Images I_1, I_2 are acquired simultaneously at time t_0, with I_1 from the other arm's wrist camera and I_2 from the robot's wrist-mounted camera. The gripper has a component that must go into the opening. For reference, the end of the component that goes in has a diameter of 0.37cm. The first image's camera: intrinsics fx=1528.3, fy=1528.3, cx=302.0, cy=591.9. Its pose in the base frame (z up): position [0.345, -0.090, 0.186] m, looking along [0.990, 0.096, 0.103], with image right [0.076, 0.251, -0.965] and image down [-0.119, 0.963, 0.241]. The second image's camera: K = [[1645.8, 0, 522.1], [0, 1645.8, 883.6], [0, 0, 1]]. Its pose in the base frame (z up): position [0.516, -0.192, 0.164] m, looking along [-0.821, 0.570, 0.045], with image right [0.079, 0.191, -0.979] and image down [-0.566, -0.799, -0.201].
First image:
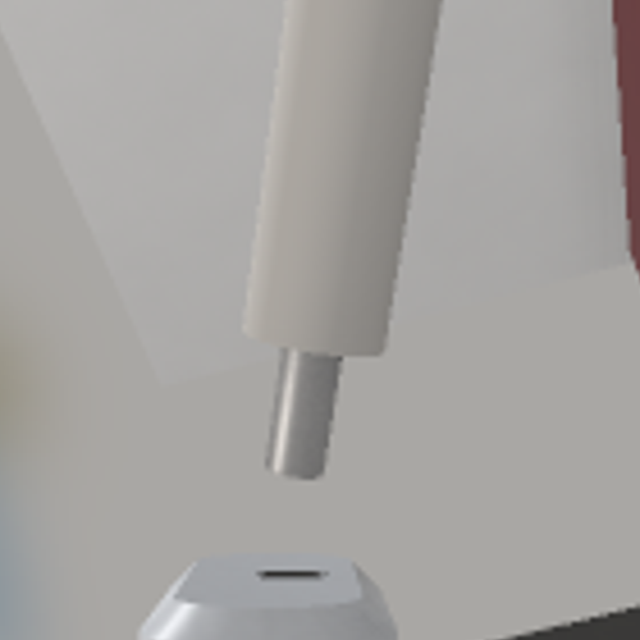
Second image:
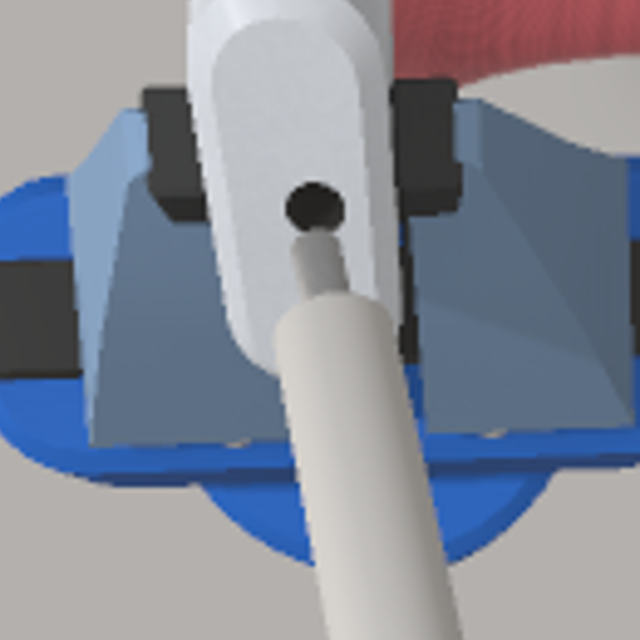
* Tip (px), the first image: (294, 470)
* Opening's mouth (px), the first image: (291, 574)
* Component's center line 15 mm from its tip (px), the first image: (330, 229)
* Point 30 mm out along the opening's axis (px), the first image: (291, 80)
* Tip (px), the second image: (315, 247)
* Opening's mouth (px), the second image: (315, 209)
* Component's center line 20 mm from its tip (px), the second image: (361, 468)
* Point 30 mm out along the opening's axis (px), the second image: (311, 477)
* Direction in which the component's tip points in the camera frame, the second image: [-0.20, -0.91, 0.36]
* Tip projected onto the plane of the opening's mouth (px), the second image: (316, 195)
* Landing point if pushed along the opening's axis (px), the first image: (294, 572)
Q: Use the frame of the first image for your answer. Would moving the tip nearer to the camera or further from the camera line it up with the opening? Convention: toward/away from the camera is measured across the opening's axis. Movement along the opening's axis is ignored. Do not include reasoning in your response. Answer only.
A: Nearer
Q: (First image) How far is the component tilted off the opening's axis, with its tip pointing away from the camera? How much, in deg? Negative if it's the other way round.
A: +13
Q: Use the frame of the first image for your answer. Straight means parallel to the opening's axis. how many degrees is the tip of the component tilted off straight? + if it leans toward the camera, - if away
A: -13°
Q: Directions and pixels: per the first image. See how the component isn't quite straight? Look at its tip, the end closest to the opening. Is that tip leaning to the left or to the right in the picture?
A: Left
